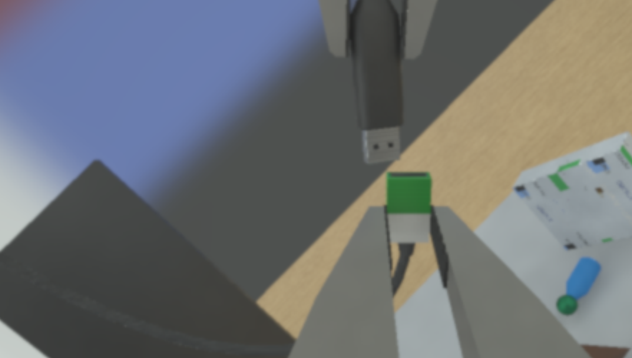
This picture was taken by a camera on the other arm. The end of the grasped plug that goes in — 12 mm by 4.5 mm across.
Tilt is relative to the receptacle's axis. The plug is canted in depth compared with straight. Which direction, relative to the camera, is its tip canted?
Toward the camera

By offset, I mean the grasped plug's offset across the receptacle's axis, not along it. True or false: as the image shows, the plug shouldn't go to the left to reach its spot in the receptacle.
True

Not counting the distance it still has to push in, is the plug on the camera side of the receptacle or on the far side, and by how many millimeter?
On the far side, 3.6 mm.

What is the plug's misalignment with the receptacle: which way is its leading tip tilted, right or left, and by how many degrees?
Right, 4.3 degrees

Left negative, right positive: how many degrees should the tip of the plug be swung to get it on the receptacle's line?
-4.3°

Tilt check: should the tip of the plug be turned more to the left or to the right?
left
